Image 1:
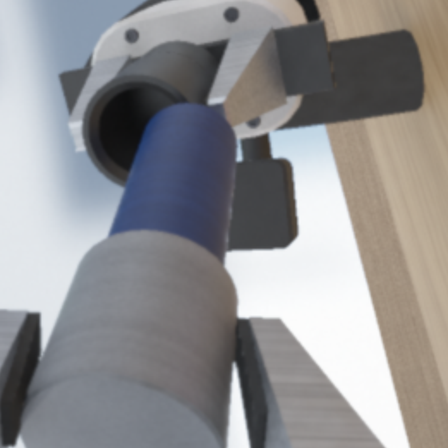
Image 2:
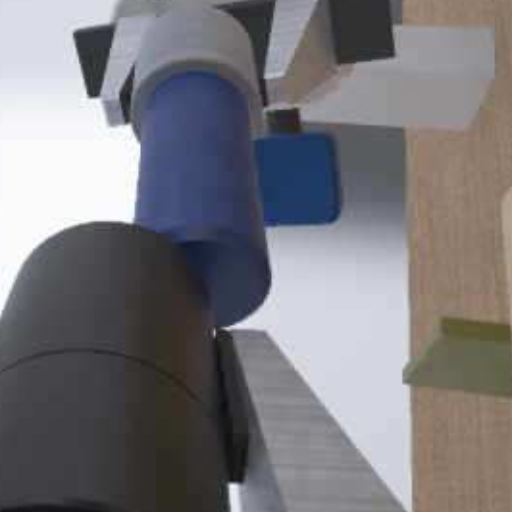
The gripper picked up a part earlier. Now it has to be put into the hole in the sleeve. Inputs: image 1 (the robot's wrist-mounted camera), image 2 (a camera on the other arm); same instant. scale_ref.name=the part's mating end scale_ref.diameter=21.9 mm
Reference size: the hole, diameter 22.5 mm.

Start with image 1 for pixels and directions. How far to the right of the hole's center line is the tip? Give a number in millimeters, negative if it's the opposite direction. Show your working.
Tip at x=191, y=142, hole at x=140, y=134
Gap along the axis ≈ 4.2 mm
Pushed straight in, it lands at x=194, y=136
Its miss has a component of 54.3 px to the right
Scale that way ≈ 4.08 px/mm
Offset = 54.3 / 4.08 = 13.3 mm
Answer: 13.3

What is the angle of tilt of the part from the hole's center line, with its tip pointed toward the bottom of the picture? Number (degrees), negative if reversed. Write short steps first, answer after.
Tip at x=191, y=142
50 mm back along its center line: x=156, y=291
If it were straight, that would be at x=138, y=235
The difference has a component of 57.8 px toward the bottom of the picture
At about 5.41 px/mm, that's 57.8 / 5.41 = 10.7 mm
Its tail end leans asin(10.7 / 50) = 12° that way, so its tip points toward the top of the picture
Answer: -12
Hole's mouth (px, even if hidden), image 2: x=110, y=312
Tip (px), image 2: x=199, y=287
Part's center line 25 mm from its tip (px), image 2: x=197, y=190
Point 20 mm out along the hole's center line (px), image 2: x=119, y=248
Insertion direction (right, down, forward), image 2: [-0.06, 0.31, -0.95]
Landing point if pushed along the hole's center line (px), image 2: x=200, y=302

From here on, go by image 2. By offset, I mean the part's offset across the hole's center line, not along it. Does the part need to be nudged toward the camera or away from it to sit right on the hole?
Away from it

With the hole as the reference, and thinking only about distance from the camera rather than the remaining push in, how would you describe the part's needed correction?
Further from the camera
